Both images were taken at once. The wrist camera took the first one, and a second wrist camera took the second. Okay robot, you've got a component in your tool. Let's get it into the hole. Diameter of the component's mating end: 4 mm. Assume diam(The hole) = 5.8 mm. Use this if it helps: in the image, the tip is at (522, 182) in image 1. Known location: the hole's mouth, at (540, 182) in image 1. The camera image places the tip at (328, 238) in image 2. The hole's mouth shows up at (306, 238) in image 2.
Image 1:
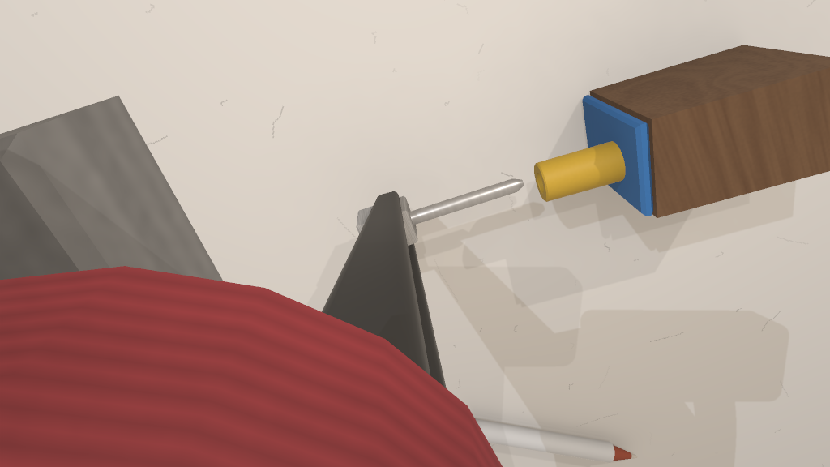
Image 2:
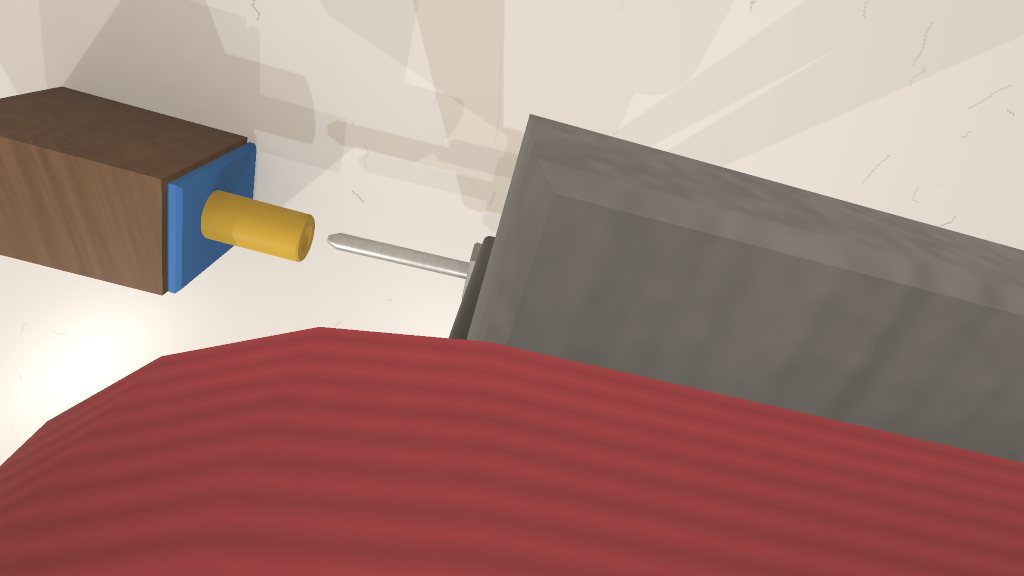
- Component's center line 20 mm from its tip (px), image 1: (455, 204)
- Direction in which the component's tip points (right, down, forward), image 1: [0.95, -0.30, -0.10]
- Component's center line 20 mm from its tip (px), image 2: (412, 258)
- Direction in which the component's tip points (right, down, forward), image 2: [-0.97, -0.22, -0.06]
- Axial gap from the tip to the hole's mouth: 4.0 mm
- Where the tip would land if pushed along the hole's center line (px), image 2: (311, 234)
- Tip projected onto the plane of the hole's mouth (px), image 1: (536, 178)

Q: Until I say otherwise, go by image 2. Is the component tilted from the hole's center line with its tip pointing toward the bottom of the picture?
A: Yes

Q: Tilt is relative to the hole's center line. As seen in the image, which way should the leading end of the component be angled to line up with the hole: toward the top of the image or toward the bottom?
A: top

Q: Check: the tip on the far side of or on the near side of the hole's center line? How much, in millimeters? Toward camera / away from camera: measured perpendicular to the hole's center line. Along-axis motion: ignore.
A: 2.8 mm to the far side

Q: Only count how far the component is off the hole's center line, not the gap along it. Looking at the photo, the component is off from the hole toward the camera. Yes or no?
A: No

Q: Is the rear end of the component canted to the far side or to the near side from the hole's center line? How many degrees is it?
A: 0.9° to the near side

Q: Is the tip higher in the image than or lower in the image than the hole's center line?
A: Higher
